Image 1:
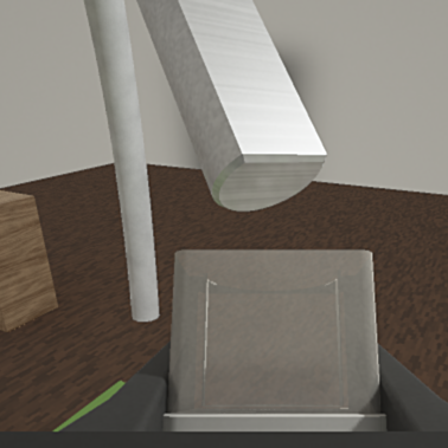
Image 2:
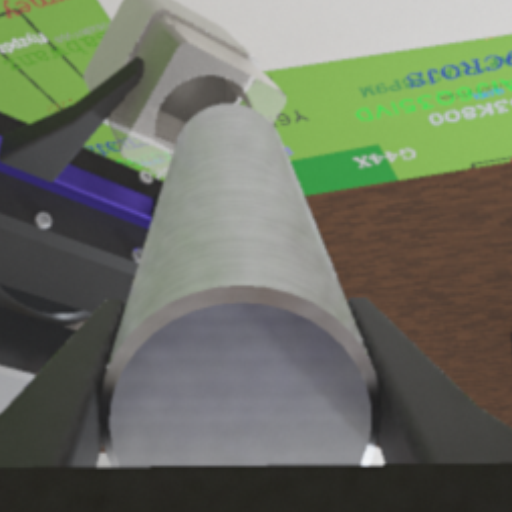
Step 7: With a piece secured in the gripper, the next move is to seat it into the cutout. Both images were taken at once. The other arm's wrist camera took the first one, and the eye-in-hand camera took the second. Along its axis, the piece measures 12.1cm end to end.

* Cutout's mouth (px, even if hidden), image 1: x=272, y=275
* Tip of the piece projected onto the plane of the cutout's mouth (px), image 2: x=205, y=125
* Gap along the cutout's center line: 21 mm
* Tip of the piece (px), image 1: x=271, y=180
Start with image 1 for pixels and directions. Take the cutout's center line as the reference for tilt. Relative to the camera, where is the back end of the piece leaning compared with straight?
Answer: Away from the camera
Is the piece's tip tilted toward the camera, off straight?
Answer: Yes.
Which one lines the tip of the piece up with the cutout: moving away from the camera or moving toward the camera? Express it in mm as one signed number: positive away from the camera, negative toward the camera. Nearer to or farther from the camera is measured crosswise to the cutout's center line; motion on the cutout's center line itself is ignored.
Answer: 0
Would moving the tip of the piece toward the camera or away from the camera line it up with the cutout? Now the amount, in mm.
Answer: 0 mm
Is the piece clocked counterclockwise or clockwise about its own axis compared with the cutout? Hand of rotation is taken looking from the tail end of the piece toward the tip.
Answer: Counterclockwise
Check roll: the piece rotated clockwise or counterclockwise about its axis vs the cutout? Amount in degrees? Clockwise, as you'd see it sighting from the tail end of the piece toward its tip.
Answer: Counterclockwise, 30°
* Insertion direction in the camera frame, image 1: [0.00, 0.97, -0.24]
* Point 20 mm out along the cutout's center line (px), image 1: x=271, y=186
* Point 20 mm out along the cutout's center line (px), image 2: x=227, y=155
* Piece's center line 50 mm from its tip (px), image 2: x=231, y=214
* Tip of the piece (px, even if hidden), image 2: x=229, y=158
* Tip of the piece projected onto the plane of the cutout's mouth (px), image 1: x=272, y=275
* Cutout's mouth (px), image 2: x=205, y=125
